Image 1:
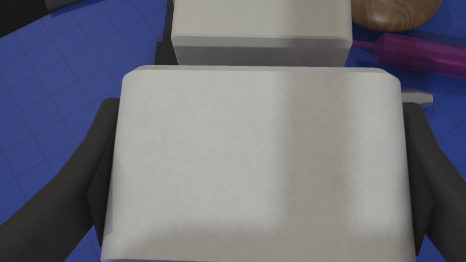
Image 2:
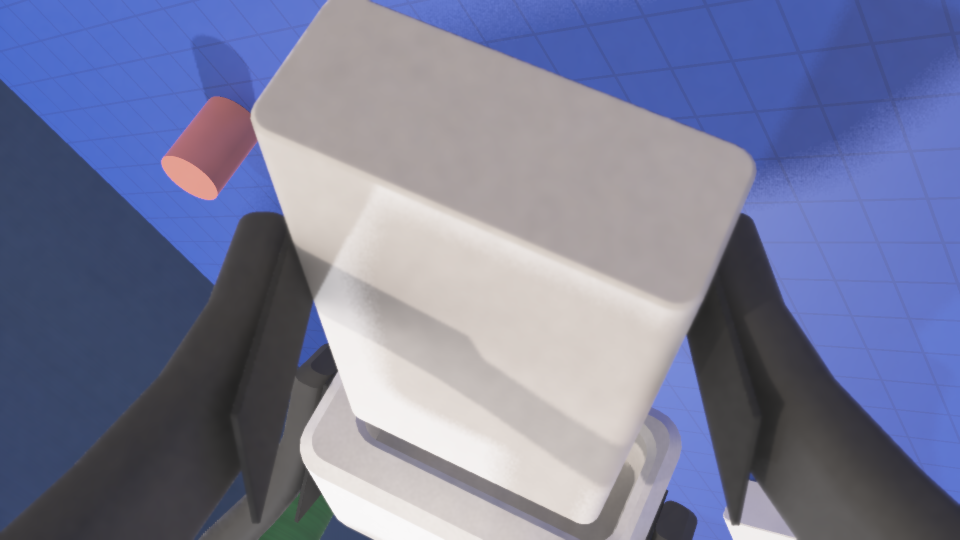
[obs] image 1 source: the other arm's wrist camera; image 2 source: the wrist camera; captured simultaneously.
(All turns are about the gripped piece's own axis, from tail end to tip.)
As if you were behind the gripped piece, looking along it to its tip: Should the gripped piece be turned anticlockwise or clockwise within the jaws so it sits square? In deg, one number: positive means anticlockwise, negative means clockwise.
25

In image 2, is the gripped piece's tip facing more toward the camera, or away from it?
Away
